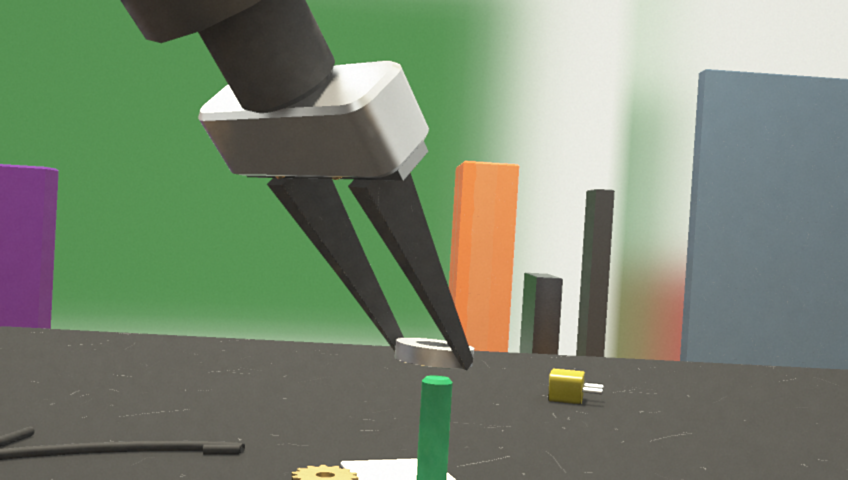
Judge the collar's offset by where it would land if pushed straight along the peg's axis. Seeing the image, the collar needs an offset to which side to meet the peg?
The right
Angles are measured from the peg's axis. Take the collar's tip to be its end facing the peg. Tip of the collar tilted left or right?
Left
